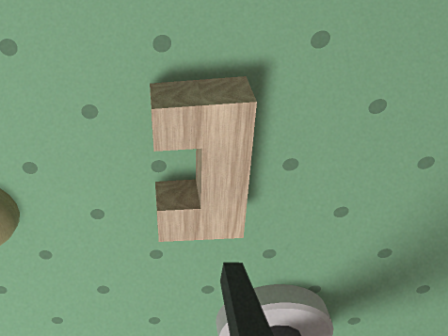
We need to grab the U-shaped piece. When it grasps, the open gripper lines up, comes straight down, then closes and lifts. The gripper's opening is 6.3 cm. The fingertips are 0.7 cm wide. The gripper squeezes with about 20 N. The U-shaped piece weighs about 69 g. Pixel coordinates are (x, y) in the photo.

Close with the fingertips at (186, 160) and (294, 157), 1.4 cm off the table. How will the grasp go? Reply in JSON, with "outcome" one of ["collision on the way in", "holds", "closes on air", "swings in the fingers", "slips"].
{"outcome": "holds"}
